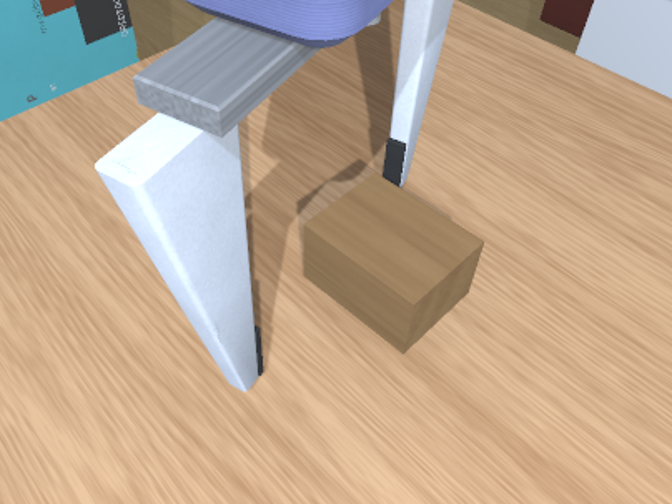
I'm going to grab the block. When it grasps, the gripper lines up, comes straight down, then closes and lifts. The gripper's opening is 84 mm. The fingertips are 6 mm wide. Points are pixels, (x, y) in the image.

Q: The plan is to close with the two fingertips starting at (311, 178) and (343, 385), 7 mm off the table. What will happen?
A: It slips out as the fingers close.
